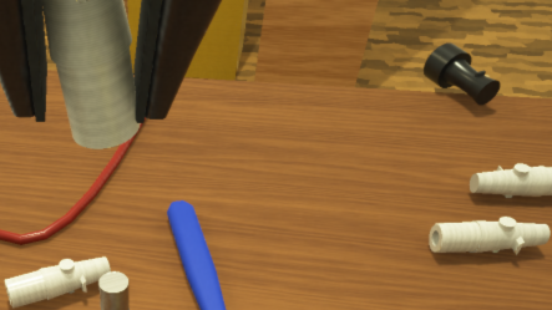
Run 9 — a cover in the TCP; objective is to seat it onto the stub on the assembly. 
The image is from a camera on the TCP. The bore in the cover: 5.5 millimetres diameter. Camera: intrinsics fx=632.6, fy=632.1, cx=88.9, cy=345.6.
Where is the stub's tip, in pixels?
(113, 282)

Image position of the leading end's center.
(106, 130)

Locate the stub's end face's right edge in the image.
(128, 281)

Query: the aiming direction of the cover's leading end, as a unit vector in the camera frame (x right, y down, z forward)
[0.18, 0.62, 0.76]

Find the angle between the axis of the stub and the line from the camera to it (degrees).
45

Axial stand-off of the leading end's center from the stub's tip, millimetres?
24 mm

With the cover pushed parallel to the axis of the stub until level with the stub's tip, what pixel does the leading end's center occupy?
(112, 248)

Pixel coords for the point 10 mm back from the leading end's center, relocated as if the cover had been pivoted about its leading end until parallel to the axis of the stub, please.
(103, 66)

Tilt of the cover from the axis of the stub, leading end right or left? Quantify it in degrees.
7° right

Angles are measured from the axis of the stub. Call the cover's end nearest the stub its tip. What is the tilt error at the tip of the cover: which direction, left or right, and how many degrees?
Right, 7°

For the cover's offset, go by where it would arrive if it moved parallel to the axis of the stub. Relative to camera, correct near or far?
Near

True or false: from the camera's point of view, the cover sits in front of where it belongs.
False
